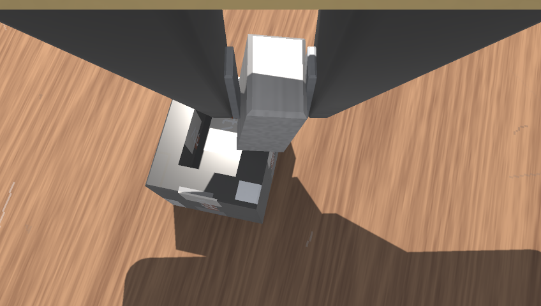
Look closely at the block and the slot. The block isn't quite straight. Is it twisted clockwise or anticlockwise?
anticlockwise
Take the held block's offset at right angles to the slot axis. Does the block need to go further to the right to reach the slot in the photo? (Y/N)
N
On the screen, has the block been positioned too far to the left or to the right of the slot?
It has been positioned too far to the right.
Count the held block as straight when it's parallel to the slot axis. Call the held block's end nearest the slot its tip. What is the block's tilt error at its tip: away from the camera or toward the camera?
The tip is off by 5° away from the camera.
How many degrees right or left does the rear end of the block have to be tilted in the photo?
10° left.
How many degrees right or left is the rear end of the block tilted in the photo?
10° right.
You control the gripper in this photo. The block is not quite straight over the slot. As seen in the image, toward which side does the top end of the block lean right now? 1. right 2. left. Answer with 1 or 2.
1
